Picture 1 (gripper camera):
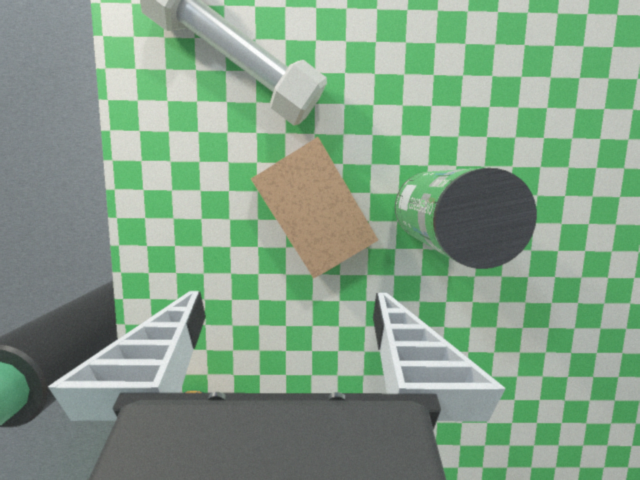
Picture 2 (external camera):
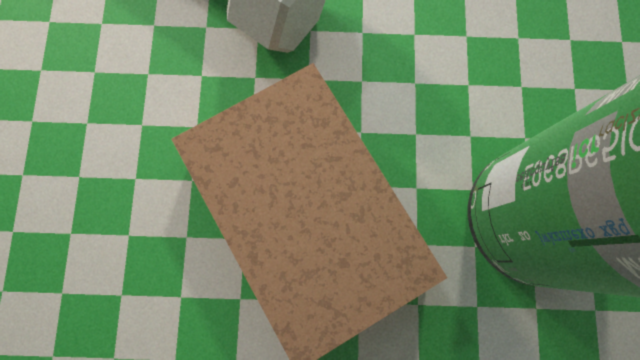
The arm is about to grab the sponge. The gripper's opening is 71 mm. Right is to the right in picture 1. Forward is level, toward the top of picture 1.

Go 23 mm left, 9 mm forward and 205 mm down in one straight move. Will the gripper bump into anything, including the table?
Yes
